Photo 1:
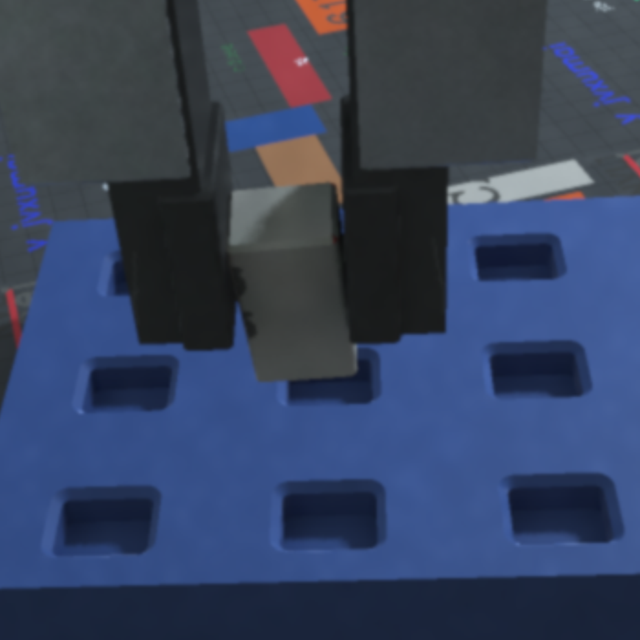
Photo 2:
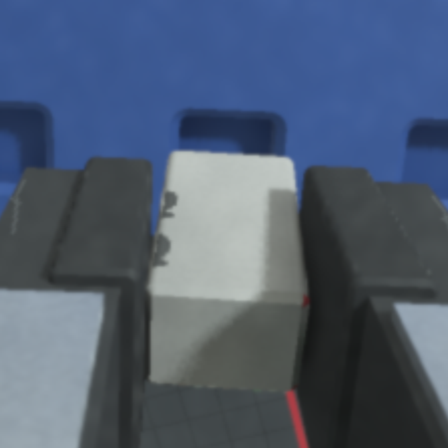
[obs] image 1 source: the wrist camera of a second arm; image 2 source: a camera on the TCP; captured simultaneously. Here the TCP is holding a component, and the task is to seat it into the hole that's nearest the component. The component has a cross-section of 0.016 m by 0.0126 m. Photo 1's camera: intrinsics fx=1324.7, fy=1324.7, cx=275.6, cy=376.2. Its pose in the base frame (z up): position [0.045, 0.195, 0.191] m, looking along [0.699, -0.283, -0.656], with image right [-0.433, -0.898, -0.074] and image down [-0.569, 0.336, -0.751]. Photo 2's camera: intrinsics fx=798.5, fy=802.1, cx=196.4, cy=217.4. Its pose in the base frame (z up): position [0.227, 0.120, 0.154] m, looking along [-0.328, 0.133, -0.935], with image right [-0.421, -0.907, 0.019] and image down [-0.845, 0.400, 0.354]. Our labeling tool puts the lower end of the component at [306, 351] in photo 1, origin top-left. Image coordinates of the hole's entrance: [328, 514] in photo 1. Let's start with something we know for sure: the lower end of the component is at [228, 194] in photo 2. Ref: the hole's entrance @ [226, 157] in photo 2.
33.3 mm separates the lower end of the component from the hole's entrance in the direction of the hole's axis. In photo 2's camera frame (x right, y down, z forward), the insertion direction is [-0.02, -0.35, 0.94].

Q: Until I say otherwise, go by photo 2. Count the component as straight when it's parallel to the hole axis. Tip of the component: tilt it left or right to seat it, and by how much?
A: Left by 5.6°
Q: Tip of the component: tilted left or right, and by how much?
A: Right by 5.6°
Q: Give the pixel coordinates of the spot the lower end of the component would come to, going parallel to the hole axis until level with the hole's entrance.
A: [217, 131]
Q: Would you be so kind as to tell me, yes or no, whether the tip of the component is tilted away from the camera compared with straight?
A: No
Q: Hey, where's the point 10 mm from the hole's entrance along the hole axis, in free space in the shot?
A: [229, 175]
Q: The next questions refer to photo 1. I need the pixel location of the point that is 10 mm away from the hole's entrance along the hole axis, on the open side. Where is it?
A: [325, 474]
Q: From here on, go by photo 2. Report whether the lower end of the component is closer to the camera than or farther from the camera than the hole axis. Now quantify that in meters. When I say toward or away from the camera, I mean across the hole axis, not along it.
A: 0.0049 m closer
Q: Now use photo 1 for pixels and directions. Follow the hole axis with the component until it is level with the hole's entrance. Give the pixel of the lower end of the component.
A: [317, 495]
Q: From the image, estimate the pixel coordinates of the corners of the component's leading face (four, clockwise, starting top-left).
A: [263, 329], [350, 322], [352, 374], [261, 381]
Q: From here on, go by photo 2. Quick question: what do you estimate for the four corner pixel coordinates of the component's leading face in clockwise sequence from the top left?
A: [175, 153], [286, 160], [278, 233], [172, 227]
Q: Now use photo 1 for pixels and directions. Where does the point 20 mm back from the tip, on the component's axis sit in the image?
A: [290, 265]
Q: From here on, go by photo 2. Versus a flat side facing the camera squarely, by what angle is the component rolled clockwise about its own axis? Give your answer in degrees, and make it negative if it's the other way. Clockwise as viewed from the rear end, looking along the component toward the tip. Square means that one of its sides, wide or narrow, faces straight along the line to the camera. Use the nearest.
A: 2.0
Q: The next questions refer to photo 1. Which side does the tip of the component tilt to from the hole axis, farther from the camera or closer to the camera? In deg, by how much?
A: 9.6° farther
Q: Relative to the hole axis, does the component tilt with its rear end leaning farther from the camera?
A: no
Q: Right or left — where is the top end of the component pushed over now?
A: It is pushed over to the left.
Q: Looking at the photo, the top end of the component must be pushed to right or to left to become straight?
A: right
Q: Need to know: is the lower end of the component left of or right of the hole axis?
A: left
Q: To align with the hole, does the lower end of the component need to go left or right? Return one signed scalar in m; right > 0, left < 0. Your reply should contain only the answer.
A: 0.0016
